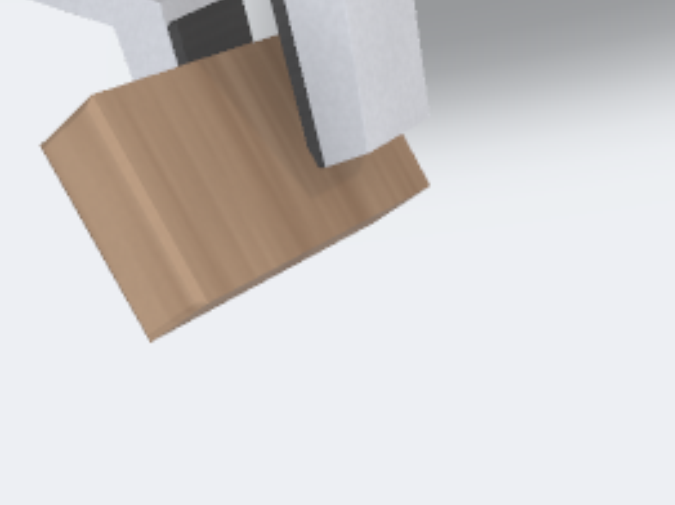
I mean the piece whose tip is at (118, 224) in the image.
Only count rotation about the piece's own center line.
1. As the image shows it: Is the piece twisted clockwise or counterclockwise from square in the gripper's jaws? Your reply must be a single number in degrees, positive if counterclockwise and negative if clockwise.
17
